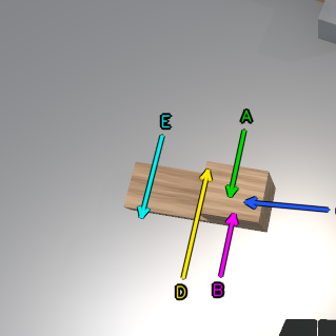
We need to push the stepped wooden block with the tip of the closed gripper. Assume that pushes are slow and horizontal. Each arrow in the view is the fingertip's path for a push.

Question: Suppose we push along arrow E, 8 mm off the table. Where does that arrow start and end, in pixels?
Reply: From (162, 136) to (141, 216)

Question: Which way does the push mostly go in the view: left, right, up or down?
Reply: down

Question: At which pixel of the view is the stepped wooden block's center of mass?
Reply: (220, 197)

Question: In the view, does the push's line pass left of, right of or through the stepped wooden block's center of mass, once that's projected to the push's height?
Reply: Left of it

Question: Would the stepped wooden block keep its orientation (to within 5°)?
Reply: No.
